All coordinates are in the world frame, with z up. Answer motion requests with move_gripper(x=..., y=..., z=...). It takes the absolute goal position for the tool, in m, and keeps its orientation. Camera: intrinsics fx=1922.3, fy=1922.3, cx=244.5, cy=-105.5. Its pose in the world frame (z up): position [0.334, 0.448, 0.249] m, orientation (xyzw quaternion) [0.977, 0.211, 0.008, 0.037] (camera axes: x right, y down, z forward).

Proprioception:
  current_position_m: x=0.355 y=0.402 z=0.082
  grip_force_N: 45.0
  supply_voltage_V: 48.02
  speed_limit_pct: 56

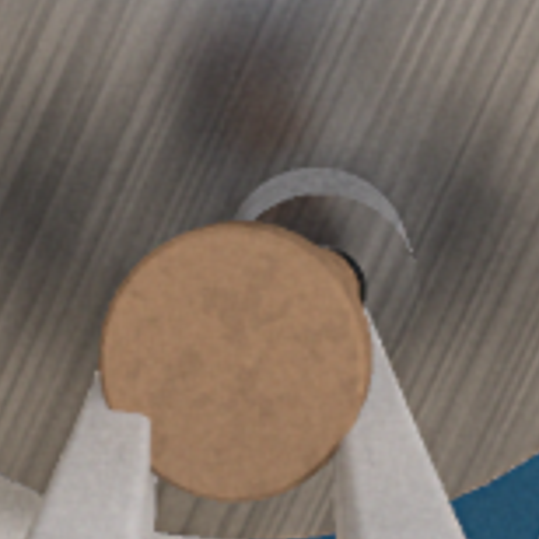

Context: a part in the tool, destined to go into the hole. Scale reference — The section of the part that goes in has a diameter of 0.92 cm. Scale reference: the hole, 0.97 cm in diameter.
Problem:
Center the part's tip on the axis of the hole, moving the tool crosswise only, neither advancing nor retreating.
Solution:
move_gripper(x=0.357, y=0.400, z=0.082)

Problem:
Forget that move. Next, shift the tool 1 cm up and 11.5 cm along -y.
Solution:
move_gripper(x=0.355, y=0.287, z=0.092)
